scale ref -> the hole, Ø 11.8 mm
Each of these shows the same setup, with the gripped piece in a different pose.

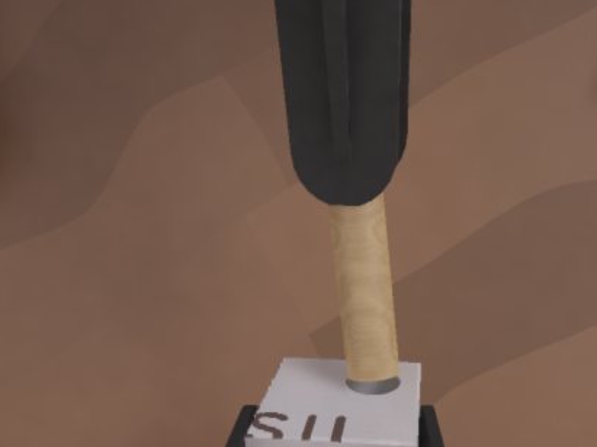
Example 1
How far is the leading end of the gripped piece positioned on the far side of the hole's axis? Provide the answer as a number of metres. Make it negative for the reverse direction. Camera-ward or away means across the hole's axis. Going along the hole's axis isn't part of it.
-0.002
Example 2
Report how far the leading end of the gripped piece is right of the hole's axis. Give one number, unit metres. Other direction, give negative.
0.000
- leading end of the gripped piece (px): (373, 374)

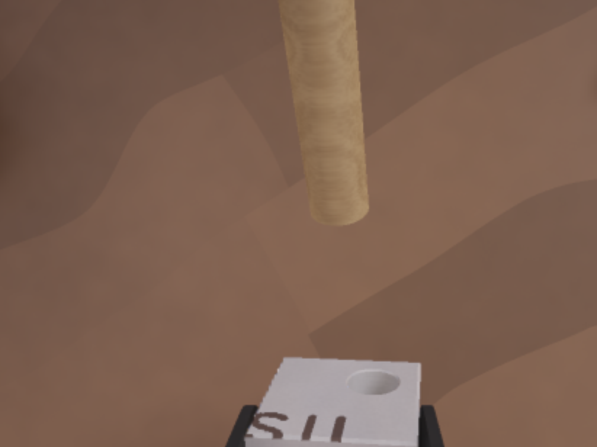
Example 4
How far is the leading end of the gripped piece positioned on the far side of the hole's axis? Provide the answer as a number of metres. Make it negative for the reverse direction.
0.001
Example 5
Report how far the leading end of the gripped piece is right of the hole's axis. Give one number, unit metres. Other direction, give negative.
-0.007
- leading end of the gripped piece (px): (339, 209)

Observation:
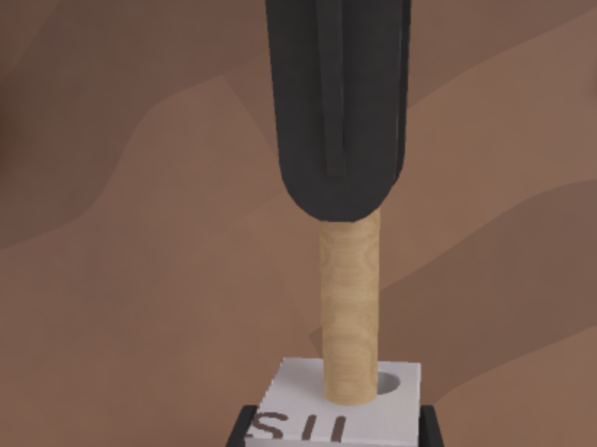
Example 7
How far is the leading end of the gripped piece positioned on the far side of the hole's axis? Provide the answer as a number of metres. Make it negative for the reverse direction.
-0.007
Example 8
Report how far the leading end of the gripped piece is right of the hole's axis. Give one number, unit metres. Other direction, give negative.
-0.005
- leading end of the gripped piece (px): (350, 393)

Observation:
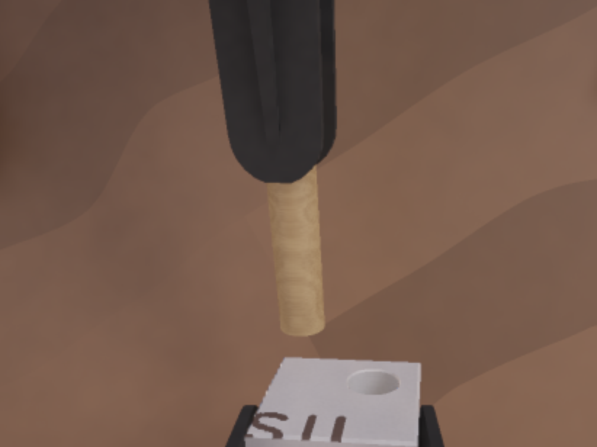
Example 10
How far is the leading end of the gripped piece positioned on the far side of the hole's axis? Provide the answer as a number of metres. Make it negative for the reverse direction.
0.026
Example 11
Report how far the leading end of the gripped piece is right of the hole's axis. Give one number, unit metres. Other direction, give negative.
-0.017
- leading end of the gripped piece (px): (302, 326)

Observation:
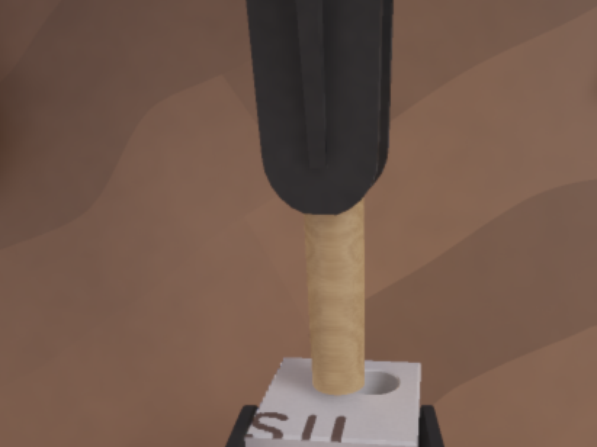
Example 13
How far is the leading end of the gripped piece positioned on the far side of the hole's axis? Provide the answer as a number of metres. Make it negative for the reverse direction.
-0.003
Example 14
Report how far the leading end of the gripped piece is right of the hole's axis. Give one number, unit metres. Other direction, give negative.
-0.008
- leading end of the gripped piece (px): (338, 382)

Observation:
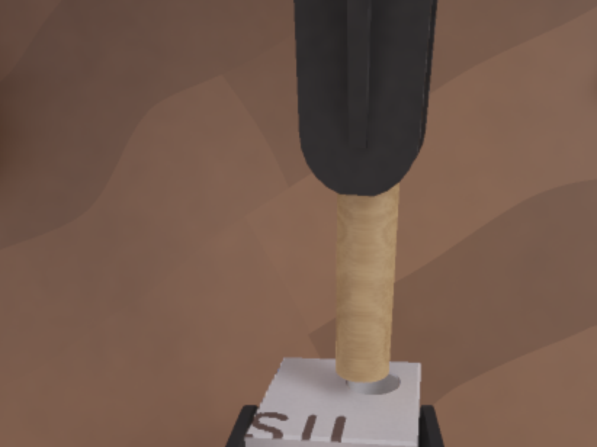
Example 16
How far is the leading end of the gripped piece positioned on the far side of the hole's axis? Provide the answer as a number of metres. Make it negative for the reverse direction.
-0.004
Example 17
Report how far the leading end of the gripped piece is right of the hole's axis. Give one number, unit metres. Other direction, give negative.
-0.002
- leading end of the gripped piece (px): (362, 369)
